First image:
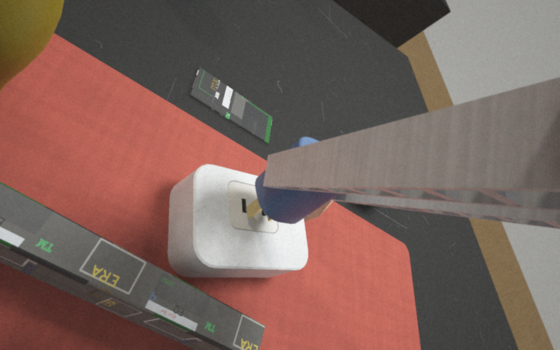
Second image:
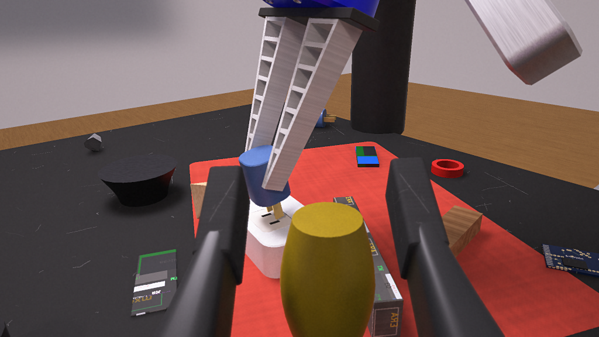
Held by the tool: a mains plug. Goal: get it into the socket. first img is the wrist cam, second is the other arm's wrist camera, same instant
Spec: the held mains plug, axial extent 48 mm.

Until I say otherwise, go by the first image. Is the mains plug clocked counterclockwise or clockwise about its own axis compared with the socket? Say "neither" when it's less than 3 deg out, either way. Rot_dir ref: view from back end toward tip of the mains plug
neither
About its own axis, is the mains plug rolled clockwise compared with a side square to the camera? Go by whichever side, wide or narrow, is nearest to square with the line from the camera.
Yes
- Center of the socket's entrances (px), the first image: [254, 207]
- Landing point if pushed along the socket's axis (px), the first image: [255, 216]
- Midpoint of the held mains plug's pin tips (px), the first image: [258, 214]
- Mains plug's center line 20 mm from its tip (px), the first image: [283, 195]
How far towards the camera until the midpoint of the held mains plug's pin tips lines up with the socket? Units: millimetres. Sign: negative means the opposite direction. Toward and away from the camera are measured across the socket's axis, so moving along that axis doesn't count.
-1.5
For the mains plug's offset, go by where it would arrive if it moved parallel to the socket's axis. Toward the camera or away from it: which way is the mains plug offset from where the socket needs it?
Toward
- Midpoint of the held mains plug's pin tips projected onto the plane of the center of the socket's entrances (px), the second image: [275, 216]
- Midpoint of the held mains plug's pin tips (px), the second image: [275, 214]
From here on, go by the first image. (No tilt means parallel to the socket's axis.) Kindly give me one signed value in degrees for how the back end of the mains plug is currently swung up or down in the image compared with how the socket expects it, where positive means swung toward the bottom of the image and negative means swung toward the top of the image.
-10.1°
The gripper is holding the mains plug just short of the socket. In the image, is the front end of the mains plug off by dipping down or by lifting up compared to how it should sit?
down
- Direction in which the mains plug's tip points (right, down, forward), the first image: [-0.64, 0.54, 0.55]
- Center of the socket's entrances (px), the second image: [270, 218]
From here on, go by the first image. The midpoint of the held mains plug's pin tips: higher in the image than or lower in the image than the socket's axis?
Lower
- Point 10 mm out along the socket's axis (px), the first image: [266, 201]
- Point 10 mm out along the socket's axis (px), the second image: [269, 206]
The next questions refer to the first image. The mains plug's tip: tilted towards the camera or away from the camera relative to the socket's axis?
Towards
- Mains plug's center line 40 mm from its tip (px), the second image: [262, 165]
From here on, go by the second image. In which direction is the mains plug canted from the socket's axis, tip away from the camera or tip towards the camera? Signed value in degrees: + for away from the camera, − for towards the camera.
+5.1
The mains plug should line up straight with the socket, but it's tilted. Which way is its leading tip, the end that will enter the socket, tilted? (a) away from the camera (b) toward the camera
a
